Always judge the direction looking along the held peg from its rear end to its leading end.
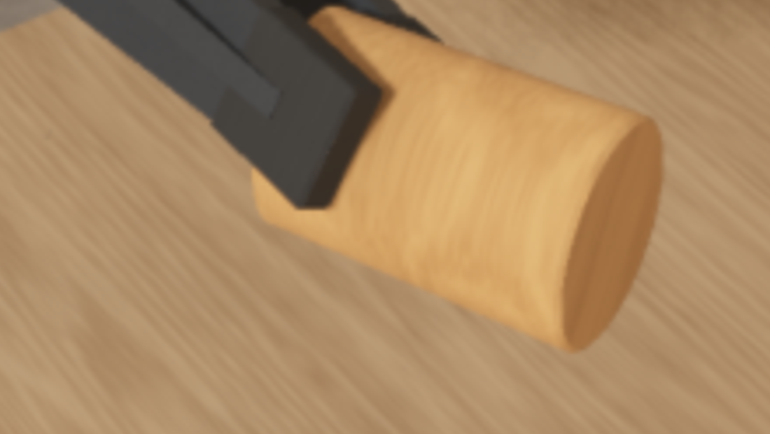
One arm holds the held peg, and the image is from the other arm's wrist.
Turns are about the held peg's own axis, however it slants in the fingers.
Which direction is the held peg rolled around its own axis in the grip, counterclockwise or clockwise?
Counterclockwise

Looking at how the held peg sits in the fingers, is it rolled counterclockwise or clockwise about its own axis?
Counterclockwise
